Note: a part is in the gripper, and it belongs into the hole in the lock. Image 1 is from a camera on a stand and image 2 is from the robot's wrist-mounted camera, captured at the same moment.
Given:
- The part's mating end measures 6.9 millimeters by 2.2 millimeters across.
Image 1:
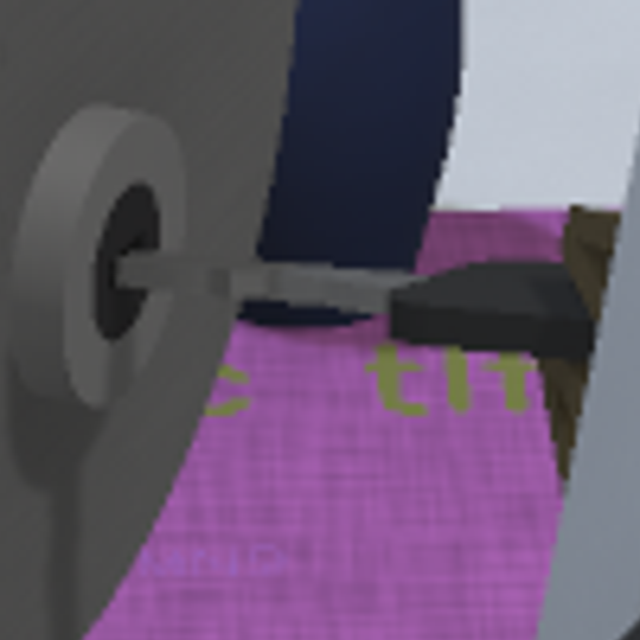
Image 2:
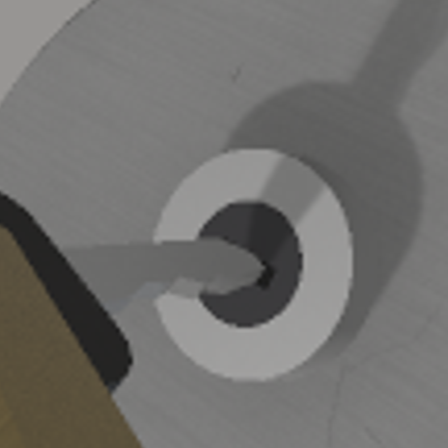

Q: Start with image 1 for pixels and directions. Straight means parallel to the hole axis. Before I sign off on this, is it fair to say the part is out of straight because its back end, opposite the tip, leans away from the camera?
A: No

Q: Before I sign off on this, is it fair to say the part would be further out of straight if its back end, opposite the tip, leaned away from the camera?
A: No

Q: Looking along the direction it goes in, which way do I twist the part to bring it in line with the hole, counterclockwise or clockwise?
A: Twist it 17.3° counterclockwise.

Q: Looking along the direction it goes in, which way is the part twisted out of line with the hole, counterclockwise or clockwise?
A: It's twisted 17.3° clockwise out of line.

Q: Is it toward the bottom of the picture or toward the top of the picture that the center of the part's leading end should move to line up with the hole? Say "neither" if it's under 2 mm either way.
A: neither

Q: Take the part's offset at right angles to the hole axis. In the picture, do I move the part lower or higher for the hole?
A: Move it higher in the picture.

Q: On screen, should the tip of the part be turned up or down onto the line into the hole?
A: up

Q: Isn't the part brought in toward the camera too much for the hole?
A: Yes

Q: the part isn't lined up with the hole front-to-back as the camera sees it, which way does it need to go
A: back, away from the camera
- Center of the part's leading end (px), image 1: (122, 269)
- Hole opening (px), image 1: (125, 261)
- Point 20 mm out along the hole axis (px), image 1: (355, 309)
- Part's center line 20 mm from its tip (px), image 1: (350, 290)
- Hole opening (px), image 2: (244, 263)
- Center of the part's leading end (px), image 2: (253, 268)
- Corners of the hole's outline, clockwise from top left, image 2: (223, 237), (277, 269), (267, 290), (213, 257)
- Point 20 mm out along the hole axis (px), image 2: (118, 249)
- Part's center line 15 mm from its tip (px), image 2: (153, 277)
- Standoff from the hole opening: 0.3 mm
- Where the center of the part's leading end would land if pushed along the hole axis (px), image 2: (254, 268)
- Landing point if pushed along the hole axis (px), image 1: (119, 268)

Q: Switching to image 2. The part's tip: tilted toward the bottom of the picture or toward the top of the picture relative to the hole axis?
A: Up

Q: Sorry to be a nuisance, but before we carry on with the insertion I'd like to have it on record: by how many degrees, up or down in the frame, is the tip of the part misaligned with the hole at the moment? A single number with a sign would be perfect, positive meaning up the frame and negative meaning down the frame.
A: +6.8°
